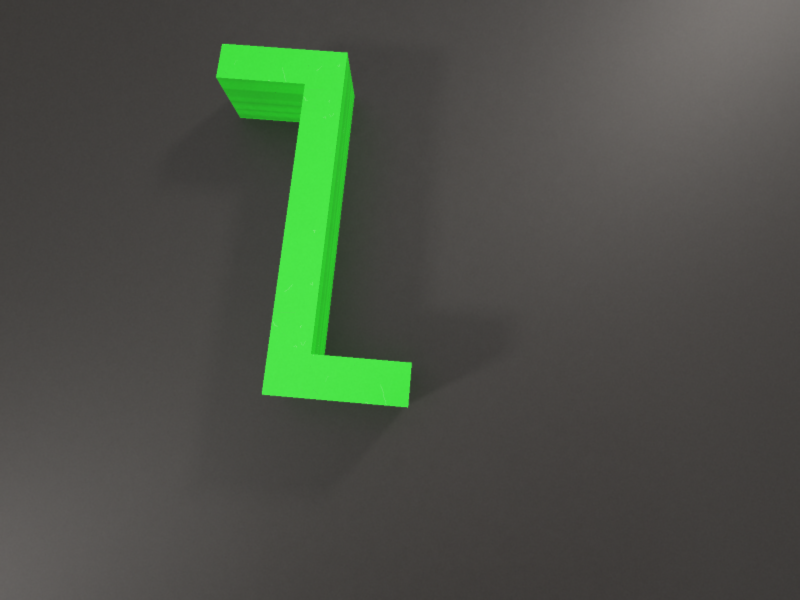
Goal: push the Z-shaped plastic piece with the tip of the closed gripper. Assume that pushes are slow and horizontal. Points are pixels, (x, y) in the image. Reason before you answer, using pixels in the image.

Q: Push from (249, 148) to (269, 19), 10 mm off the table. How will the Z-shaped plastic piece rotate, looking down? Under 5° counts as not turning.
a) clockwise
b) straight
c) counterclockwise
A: Center of mass: (314, 224)
Looking along the push, its line passes 33 mm left of the center of mass.
Pushing on the left turns it clockwise.
Answer: a
